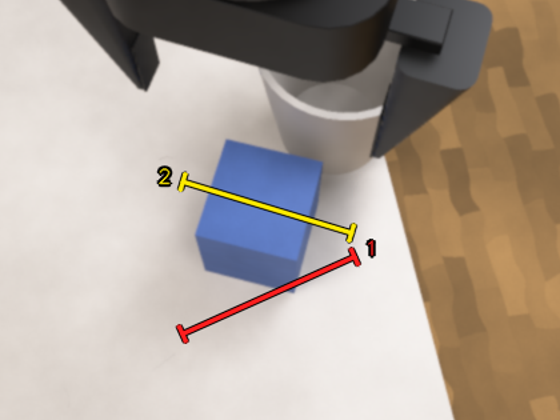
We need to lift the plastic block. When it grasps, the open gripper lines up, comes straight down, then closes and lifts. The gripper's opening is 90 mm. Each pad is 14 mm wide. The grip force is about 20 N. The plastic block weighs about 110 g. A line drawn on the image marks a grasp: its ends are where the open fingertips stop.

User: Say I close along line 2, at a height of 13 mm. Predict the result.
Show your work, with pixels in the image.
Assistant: Open fingertips: (182, 181) and (351, 232)
Way in: clear.
The fingers overlap it by 41 mm from their tips.
Width at the pads: 47 mm
Once gripped, the pads press on it head-on.
Weight: about 110 g
Center of mass: (261, 218), 12 mm horizontally from the middle of where it's gripped
The pads can hold that.
Answer: It's held firmly, and lifts cleanly.
